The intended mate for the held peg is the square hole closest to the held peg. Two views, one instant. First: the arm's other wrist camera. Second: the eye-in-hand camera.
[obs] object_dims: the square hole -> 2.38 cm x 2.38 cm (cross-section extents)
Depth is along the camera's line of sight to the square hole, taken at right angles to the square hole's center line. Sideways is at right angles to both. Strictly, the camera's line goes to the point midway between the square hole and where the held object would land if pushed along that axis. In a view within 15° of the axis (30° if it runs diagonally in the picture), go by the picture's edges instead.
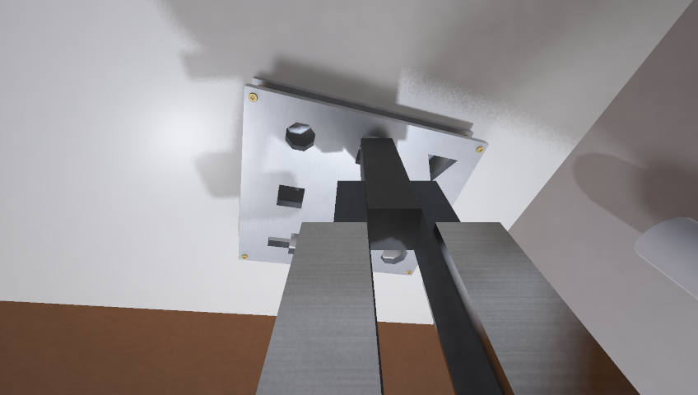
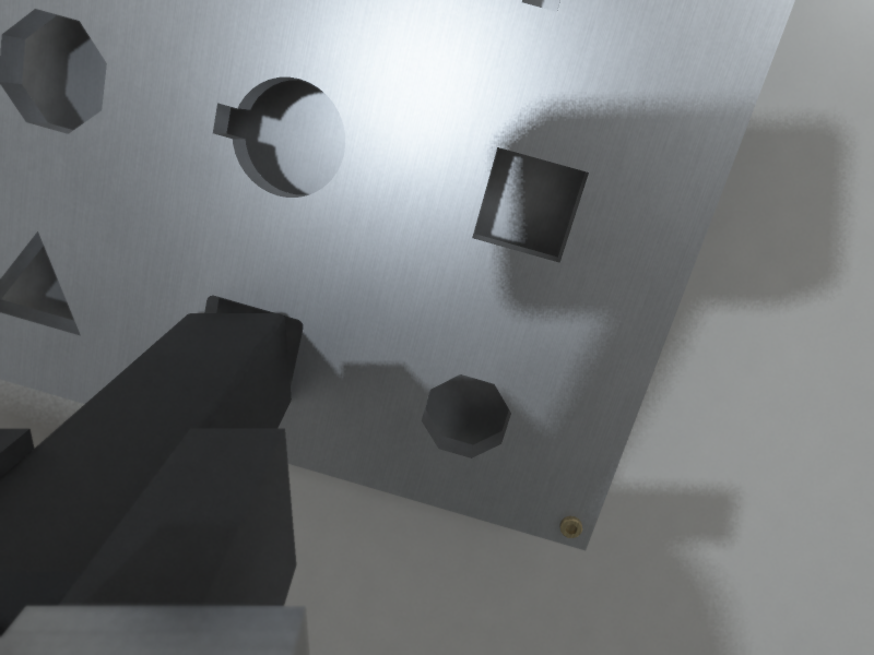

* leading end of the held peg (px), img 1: (375, 153)
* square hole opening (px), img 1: (374, 152)
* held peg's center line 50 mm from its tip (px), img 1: (383, 186)
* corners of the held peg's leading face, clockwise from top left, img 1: (360, 138), (393, 138), (390, 167), (359, 167)
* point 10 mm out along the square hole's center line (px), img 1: (376, 158)
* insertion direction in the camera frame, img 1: [-0.10, -0.57, 0.81]
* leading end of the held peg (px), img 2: (239, 359)
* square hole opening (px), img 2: (247, 353)
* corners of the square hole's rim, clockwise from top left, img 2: (207, 293), (304, 321), (285, 411), (192, 384)
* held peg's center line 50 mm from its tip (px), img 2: (155, 471)
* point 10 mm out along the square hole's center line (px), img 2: (230, 367)
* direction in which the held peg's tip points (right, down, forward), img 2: [0.00, -0.33, 0.94]
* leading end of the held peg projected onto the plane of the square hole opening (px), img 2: (244, 356)
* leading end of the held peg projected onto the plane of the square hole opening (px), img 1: (375, 151)
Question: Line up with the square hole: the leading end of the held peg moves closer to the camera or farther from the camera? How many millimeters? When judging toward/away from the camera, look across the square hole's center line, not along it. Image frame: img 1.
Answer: farther, 0.2 mm
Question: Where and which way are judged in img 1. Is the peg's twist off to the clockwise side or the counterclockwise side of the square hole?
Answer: counterclockwise
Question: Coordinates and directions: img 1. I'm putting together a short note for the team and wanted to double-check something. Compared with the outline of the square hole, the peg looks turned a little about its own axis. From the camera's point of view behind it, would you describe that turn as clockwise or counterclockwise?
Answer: Counterclockwise
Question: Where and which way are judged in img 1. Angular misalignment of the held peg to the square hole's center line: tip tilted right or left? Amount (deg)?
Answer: right, 4 degrees
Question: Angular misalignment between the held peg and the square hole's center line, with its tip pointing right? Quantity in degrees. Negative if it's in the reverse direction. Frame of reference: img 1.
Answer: 4
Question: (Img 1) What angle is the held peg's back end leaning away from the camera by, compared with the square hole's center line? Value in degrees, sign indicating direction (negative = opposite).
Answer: -6
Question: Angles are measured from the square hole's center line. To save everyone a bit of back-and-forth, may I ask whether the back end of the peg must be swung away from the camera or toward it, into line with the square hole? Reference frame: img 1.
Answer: Away
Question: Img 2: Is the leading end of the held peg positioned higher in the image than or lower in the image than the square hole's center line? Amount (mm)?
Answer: lower, 0.6 mm
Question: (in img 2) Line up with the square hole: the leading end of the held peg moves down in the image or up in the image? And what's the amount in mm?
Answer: up, 0.6 mm
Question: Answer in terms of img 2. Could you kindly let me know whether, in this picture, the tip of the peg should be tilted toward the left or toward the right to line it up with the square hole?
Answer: The tip should be tilted toward the right.
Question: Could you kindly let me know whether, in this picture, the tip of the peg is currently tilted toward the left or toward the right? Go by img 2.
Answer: The tip is tilted toward the left.
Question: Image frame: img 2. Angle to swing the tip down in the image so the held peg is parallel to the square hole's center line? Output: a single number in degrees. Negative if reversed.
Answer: 4
